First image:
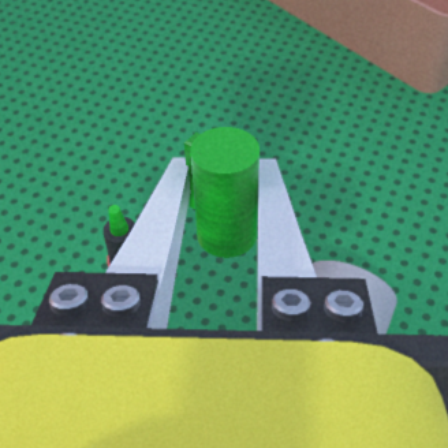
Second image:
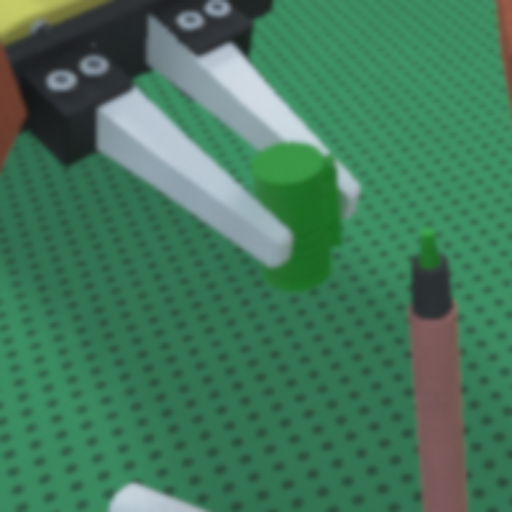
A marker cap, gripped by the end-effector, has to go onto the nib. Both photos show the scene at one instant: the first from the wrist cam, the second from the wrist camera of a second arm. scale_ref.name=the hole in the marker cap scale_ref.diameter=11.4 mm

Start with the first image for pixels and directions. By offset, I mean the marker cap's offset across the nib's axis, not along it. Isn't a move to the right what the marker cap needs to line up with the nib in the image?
No
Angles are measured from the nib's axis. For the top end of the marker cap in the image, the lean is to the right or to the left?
right
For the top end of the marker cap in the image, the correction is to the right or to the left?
left
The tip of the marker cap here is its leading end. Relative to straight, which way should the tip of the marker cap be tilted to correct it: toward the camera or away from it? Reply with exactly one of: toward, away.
away
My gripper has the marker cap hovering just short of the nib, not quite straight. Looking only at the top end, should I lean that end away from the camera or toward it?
Toward the camera.
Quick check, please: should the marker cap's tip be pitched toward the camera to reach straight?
No
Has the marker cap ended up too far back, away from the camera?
No
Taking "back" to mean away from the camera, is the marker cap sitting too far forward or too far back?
too far forward
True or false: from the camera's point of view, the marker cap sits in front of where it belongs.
True
